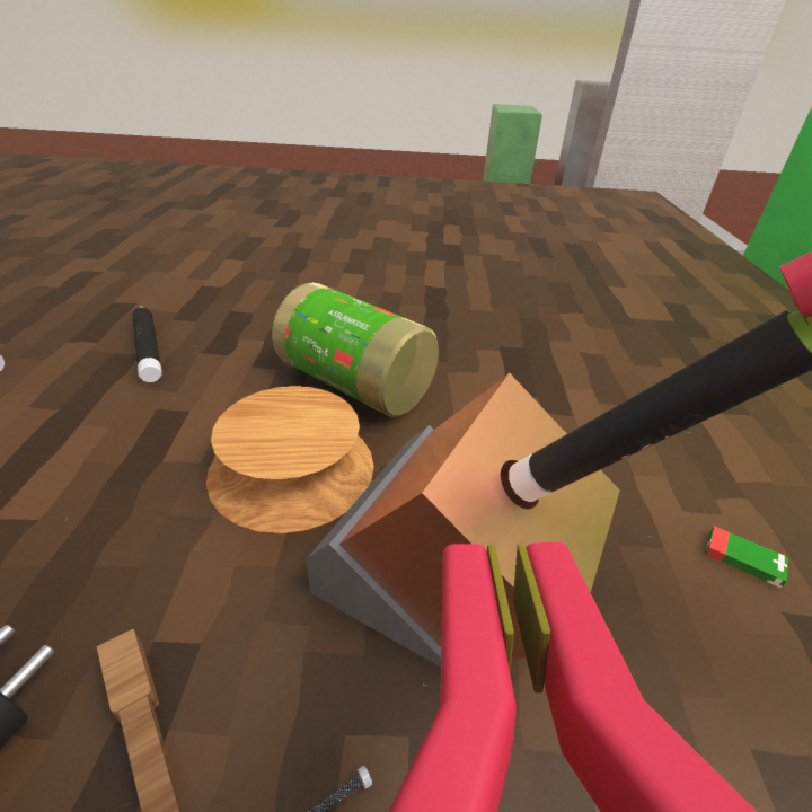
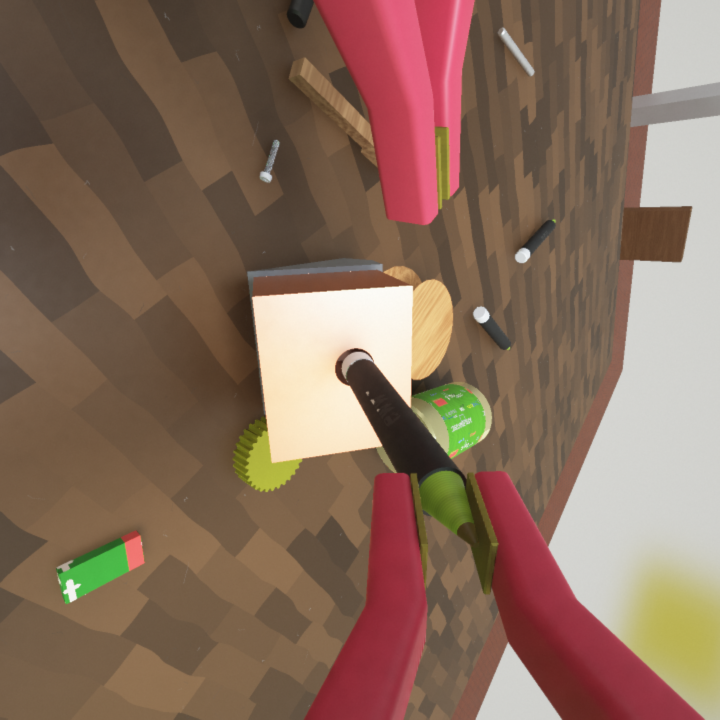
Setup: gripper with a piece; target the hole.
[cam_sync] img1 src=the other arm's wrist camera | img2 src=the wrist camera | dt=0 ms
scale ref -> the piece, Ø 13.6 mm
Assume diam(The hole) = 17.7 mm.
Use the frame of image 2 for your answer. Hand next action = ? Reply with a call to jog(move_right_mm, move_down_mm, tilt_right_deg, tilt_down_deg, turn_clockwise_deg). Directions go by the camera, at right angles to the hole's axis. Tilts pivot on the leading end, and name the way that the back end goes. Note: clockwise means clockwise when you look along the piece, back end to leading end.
jog(-0.4, 1.3, 0, 0, 0)
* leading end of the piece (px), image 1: (522, 483)
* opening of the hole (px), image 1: (520, 483)
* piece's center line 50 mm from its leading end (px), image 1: (654, 414)
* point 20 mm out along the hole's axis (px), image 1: (565, 460)
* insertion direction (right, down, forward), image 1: [-0.54, 0.47, 0.70]
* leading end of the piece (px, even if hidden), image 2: (356, 366)
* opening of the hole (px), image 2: (354, 367)
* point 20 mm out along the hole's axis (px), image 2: (366, 385)
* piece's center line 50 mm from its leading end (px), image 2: (392, 420)
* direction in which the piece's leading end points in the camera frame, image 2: [-0.23, -0.33, 0.92]
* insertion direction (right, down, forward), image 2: [-0.23, -0.33, 0.92]
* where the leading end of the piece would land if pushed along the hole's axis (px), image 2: (355, 364)
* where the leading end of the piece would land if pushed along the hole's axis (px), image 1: (518, 485)

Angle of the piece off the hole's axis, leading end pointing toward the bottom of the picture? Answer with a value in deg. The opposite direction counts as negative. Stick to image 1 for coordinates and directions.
0
